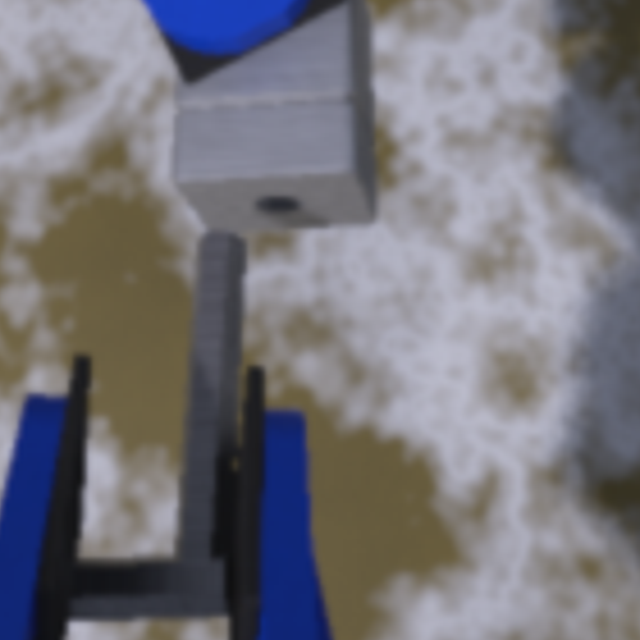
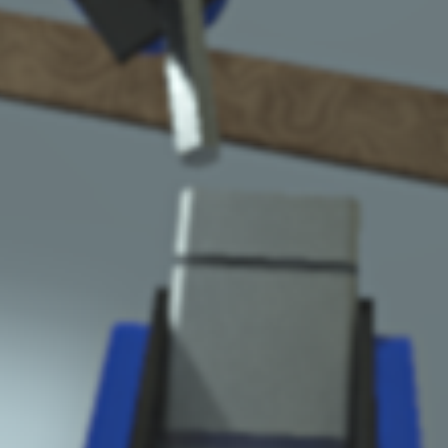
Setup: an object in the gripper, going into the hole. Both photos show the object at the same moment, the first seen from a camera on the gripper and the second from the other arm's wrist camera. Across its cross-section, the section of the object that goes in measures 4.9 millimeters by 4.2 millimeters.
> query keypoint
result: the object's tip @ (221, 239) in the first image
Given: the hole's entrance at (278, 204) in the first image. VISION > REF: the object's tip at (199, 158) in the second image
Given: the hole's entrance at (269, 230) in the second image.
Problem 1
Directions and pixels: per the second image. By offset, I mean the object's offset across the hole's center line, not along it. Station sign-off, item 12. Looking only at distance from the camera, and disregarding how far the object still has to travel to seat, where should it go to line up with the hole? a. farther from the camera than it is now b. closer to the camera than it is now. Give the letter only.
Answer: a
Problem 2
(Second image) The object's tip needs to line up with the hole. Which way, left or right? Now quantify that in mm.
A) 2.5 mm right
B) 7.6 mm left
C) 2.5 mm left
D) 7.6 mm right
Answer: D
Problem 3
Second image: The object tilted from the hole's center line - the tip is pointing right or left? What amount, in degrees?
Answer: right, 11 deg
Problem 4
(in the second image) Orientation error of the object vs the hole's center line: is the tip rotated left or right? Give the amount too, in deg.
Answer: right, 11 deg
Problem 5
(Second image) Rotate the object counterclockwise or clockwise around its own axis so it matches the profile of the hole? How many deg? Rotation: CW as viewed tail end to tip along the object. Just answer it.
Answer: clockwise, 2 deg
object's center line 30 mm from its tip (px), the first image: (201, 579)
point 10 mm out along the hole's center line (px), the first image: (278, 306)
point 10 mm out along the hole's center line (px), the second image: (274, 142)
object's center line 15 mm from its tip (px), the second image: (184, 35)
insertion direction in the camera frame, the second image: [-0.03, 0.78, -0.63]
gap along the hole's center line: 5.5 mm
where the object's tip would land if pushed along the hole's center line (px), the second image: (194, 209)
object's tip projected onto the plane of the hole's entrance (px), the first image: (223, 182)
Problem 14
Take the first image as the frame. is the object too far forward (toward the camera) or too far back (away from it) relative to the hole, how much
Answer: too far forward, 6.6 mm
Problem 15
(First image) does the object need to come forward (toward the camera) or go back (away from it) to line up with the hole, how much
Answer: back, 6.6 mm
